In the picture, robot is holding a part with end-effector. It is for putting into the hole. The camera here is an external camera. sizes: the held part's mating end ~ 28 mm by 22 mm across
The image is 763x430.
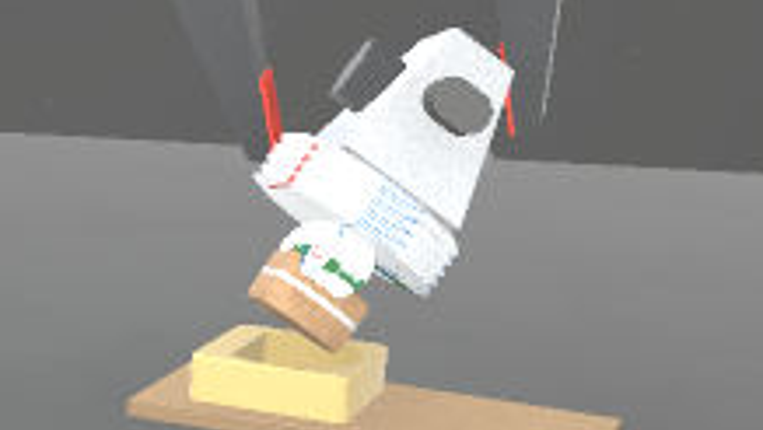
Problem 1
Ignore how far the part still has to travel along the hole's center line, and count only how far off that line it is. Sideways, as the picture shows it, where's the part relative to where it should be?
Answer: Too far left

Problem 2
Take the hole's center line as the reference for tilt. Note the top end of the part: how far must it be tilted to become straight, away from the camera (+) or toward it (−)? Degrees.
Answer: -17°

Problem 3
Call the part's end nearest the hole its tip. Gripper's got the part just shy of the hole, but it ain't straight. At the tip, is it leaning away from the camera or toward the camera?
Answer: Toward

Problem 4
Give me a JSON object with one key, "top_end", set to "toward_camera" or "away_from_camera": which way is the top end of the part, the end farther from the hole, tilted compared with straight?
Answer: {"top_end": "away_from_camera"}

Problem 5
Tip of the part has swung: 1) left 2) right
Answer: 1
